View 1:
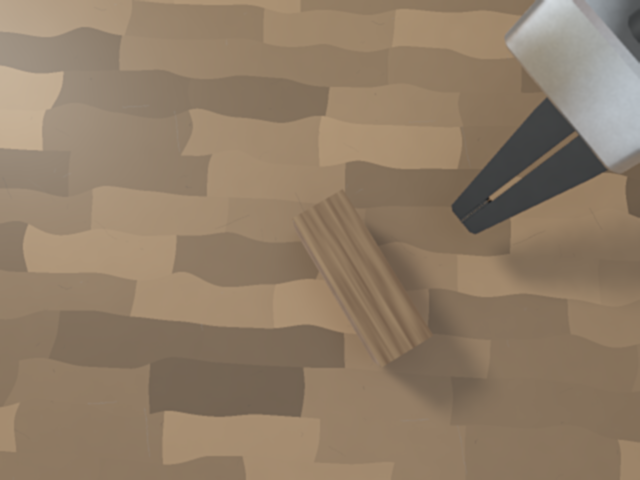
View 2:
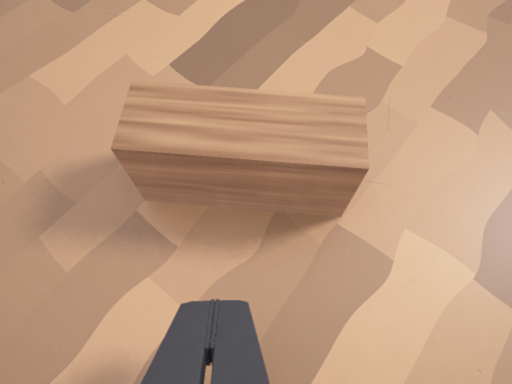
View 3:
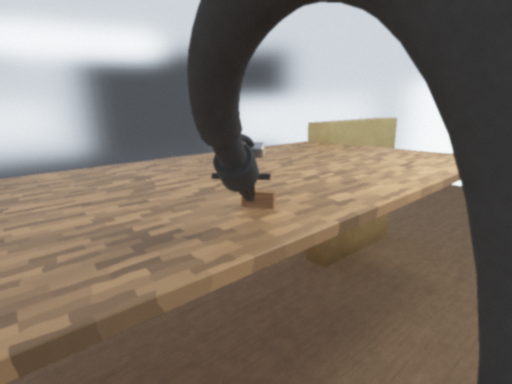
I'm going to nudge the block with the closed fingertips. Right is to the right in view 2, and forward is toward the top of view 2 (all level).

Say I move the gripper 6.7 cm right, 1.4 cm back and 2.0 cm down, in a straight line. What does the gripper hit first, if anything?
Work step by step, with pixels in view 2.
Path of the gripper's tip: (215, 307) to (443, 365)
Height above the table: 3.1 cm to 1.1 cm
Nothing is in the way.
Answer: Nothing
